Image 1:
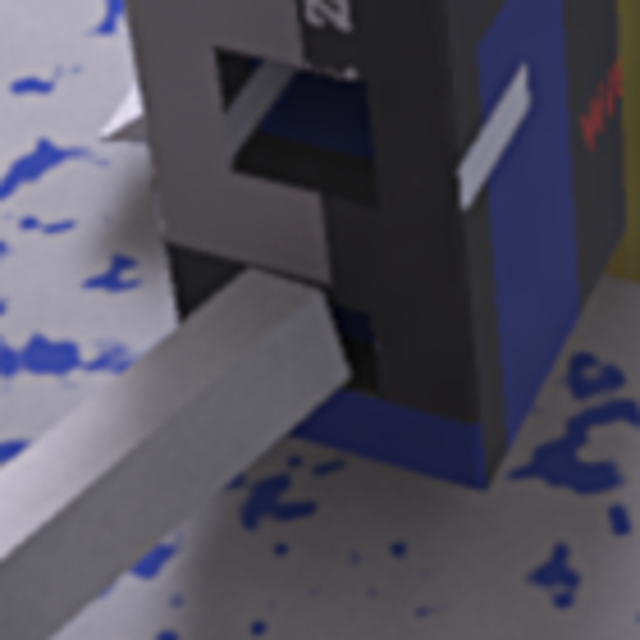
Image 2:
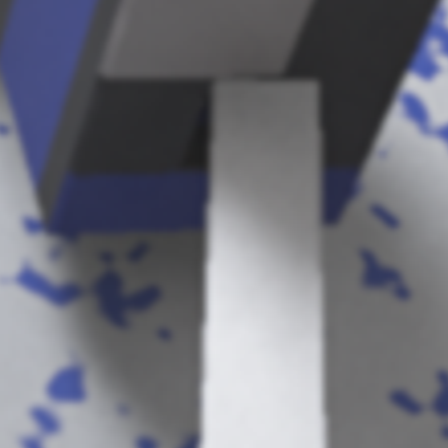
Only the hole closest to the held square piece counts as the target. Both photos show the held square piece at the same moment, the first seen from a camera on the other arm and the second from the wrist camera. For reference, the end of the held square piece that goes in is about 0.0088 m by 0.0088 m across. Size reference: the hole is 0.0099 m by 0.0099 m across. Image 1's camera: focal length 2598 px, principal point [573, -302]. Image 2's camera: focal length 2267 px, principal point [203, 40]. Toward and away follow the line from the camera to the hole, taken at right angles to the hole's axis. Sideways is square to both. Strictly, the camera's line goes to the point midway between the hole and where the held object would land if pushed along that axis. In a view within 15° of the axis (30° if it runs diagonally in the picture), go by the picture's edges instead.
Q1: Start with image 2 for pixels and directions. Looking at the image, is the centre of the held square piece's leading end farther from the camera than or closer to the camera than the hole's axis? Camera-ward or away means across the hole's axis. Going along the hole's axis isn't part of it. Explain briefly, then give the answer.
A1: Image 2: tip at [266, 117], hole at [244, 132]
Image 1: tip at [299, 321], hole at [324, 341]
Let g be the gap along the axis, d the offset away from image 2's camera, and s the offset to the right in image 2
s ≈ 2.2 mm
In image 2 it looks -0.6 mm out along the axis: 0.79 g + 0.62 d = -0.6
In image 1 it looks -2.7 mm across the axis (right is positive): 0.83 d + 0.55 s = -2.7
Solving: g = 2.9 mm, d = -4.7 mm
So: Closer

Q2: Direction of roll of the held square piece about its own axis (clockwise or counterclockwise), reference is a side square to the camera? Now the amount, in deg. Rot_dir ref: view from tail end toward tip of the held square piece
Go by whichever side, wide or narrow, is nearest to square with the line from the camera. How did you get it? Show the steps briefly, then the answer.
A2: Across its tip, its midline runs from [215, 116] to [316, 117]
Square to the camera, that would run from [215, 116] to [316, 117]
So it's rolled about 0°
So: 0°

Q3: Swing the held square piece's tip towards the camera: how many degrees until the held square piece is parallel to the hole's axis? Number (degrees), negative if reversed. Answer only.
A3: 9

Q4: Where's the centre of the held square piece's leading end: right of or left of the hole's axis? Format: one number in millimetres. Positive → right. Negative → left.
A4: 2.2

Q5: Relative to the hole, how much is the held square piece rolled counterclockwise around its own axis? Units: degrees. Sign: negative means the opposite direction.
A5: 16

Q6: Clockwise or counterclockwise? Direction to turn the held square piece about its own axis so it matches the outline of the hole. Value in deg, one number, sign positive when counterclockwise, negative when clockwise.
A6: -16

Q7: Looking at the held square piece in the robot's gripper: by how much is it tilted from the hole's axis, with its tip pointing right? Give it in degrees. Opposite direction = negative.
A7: 15

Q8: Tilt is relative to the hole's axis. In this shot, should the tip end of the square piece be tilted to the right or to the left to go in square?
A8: It should be tilted to the left.
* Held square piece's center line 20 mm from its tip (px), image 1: [125, 468]
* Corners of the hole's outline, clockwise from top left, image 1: [267, 287], [371, 314], [380, 396], [279, 368]
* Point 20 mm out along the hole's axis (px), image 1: [214, 515]
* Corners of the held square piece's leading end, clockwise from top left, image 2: [214, 80], [317, 81], [315, 153], [215, 152]
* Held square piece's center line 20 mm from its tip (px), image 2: [264, 291]
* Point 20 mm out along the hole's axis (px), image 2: [309, 308]
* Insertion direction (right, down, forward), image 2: [-0.26, -0.71, 0.65]
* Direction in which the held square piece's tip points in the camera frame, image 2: [0.03, -0.68, 0.73]
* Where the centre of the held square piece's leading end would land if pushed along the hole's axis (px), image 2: [256, 92]
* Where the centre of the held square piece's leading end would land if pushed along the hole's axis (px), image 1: [315, 297]

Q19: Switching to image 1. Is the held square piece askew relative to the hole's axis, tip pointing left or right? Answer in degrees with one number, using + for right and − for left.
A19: 15

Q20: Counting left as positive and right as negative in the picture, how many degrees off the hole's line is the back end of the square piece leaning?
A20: 15°
